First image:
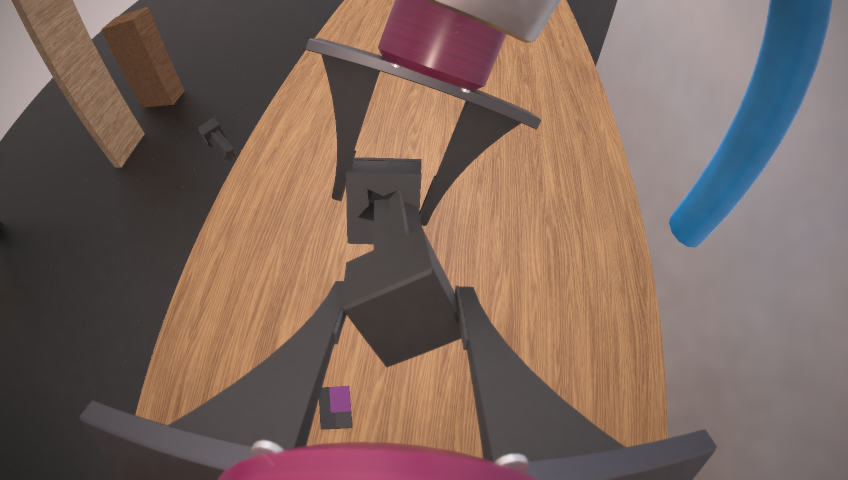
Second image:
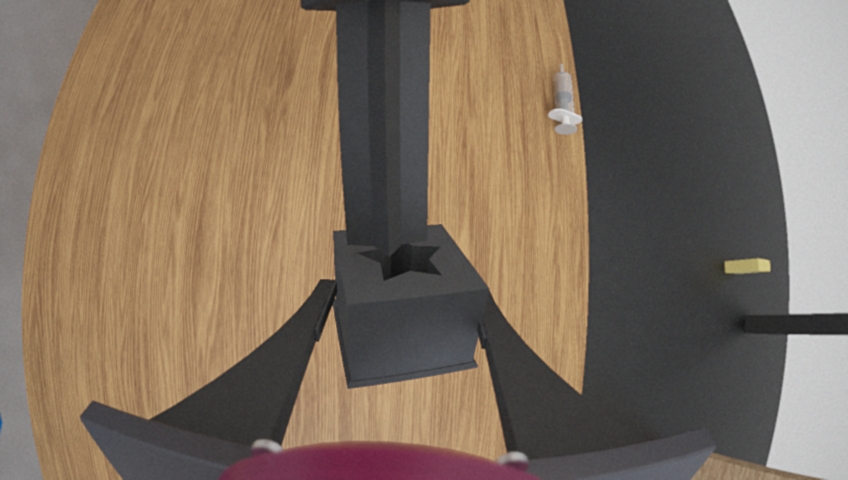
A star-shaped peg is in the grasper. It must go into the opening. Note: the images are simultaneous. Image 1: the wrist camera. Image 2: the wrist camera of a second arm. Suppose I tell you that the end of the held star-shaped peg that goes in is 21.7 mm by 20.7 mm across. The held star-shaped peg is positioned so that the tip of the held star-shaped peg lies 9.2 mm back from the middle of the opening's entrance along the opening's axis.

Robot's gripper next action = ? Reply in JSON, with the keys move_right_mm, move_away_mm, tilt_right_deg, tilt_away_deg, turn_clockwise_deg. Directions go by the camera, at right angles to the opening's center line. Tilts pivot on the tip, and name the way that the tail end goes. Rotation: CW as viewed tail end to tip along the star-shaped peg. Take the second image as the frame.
{"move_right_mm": 5.1, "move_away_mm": 5.2, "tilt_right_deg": 4, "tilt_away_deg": -2, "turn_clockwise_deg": 27}
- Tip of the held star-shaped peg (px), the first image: [394, 209]
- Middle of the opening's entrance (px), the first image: [382, 210]
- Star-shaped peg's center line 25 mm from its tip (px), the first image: [396, 231]
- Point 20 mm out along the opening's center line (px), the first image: [380, 224]
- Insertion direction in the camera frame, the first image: [-0.05, -0.41, 0.91]
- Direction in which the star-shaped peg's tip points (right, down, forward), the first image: [-0.11, -0.46, 0.88]
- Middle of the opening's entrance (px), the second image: [403, 256]
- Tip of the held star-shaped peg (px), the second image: [386, 237]
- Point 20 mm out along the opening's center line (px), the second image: [407, 195]
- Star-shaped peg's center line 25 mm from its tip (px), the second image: [384, 148]
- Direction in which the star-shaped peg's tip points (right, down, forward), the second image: [-0.01, 0.90, 0.44]
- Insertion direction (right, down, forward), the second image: [-0.08, 0.88, 0.47]
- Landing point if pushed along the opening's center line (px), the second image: [385, 265]
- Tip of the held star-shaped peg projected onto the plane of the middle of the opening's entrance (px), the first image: [394, 203]
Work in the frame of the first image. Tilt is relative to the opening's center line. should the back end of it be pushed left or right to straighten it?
left
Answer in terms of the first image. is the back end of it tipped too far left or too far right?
right
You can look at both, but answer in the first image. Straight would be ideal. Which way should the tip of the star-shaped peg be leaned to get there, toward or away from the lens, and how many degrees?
Away from the lens, 3°
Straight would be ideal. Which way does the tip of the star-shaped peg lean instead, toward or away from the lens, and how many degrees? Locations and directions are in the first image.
Toward the lens, 3°
